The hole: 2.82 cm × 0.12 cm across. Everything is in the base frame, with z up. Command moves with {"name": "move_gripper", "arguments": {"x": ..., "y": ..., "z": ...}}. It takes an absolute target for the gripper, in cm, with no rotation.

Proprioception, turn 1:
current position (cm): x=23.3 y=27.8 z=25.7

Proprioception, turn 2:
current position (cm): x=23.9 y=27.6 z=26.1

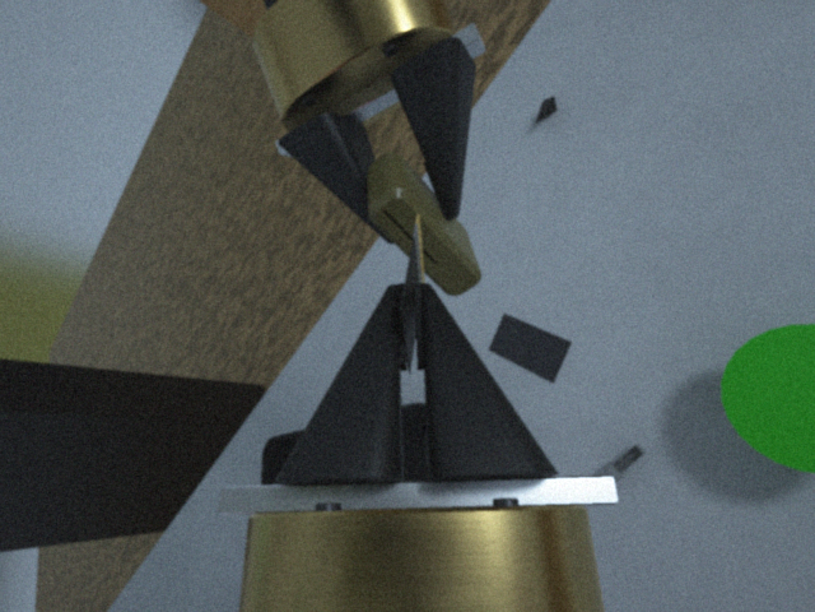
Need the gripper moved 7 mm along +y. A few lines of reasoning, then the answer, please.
Now at x=23.9 y=27.6 z=26.1
Move by x=0.0 y=0.7 z=0.0
x: 23.9 + 0.0 = 23.9
y: 27.6 + 0.7 = 28.3
z: 26.1 + 0.0 = 26.1
So: {"name": "move_gripper", "arguments": {"x": 23.9, "y": 28.3, "z": 26.1}}
